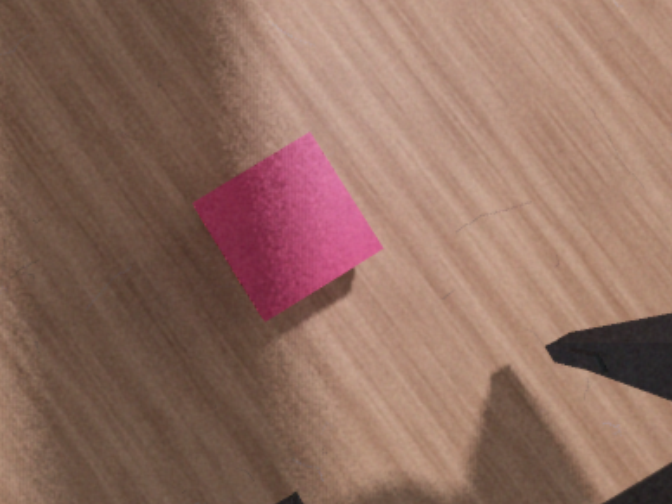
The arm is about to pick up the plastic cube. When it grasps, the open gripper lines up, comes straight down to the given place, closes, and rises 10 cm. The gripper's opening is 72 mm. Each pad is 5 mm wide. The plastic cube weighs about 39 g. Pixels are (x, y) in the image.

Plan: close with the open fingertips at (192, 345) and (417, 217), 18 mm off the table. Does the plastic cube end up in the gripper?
Yes
